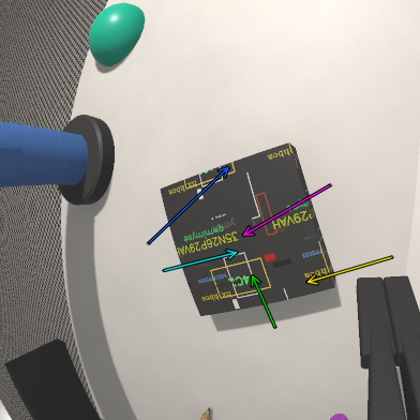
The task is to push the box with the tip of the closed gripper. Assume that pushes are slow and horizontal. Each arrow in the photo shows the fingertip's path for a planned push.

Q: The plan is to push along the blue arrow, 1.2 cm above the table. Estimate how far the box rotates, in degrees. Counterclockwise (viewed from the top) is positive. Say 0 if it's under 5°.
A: -42
